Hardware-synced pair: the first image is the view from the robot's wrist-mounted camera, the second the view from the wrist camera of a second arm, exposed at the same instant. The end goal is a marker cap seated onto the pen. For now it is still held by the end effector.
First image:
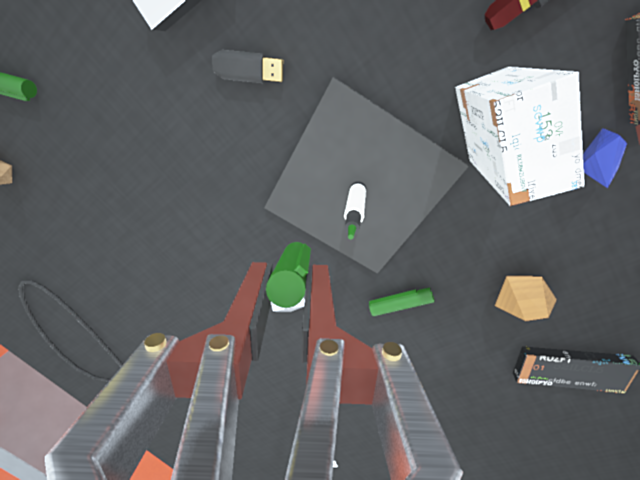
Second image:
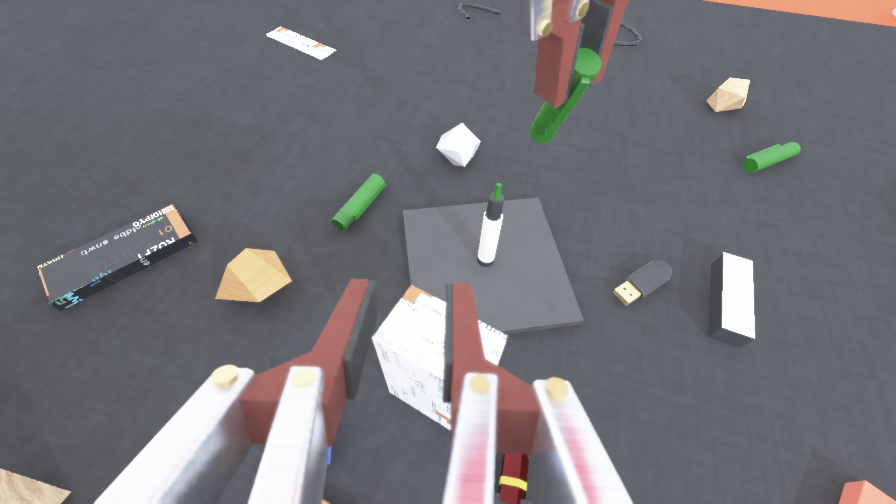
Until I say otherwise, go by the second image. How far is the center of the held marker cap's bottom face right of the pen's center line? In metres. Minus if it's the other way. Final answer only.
0.0154
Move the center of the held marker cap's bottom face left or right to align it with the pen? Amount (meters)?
0.0154 m left
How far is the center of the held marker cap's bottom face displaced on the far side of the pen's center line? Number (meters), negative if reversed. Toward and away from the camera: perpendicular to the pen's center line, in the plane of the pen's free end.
0.0180
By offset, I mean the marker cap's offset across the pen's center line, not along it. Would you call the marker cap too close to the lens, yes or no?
No
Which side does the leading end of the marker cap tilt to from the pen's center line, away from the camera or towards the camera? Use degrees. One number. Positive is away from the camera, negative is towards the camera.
19
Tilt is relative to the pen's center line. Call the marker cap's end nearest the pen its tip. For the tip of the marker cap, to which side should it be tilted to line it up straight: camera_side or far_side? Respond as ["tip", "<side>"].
["tip", "camera_side"]
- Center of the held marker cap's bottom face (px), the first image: [296, 254]
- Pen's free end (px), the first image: [350, 237]
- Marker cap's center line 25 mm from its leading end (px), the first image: [292, 268]
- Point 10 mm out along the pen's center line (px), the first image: [349, 246]
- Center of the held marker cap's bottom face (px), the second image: [540, 133]
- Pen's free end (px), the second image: [499, 184]
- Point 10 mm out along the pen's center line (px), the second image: [501, 170]
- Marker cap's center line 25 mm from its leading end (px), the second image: [559, 103]
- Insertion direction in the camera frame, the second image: [-0.02, 0.57, 0.82]
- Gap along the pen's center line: 0.0235 m
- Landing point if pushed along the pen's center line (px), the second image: [531, 167]
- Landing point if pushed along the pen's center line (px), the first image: [306, 231]
